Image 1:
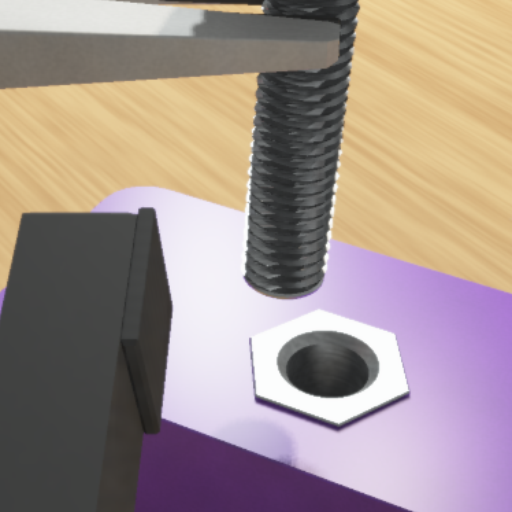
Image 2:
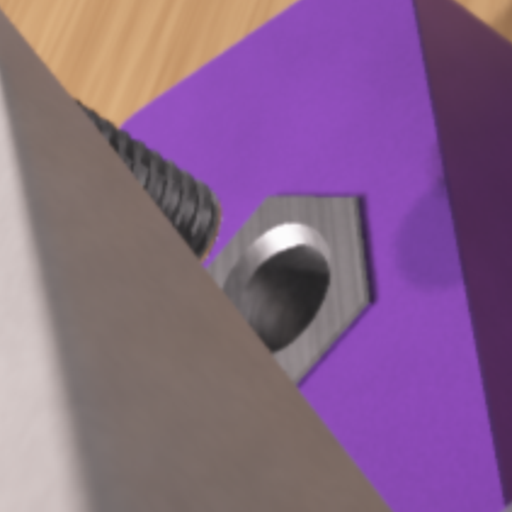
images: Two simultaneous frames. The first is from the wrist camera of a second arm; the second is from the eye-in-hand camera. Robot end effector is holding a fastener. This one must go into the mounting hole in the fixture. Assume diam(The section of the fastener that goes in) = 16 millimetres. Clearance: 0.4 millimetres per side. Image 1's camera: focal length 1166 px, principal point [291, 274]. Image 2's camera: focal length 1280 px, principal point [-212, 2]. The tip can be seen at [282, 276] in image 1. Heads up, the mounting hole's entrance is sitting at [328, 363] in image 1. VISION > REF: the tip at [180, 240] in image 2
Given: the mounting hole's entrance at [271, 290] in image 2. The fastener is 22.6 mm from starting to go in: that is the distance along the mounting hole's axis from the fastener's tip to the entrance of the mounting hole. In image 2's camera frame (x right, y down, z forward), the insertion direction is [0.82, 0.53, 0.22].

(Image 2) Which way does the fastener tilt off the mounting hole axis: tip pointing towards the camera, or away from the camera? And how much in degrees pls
Towards, 2.3 degrees
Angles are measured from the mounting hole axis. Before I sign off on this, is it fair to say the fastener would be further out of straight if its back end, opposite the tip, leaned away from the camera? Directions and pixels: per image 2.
Yes
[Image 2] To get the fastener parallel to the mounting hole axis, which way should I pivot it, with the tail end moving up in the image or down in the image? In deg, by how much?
Down, 0.1 degrees
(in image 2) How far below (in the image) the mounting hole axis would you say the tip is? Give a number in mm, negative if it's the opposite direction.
1.1
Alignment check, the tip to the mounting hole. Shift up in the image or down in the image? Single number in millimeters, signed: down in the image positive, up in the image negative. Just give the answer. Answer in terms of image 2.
-1.1
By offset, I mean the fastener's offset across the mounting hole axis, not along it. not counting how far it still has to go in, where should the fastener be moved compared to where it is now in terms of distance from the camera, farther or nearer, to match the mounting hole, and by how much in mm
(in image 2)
farther, 10.2 mm
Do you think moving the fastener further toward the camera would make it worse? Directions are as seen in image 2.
Yes
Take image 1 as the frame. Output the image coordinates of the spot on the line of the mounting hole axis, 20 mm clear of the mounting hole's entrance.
[335, 283]
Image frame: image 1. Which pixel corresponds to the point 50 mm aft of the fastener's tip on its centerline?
[308, 26]
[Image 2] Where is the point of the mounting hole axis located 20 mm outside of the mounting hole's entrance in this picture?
[164, 220]
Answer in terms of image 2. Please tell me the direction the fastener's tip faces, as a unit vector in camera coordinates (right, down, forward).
[0.83, 0.53, 0.18]
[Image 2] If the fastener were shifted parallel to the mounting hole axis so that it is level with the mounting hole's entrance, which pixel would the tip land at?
[309, 324]
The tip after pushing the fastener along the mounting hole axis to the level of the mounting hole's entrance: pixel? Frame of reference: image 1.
[277, 367]
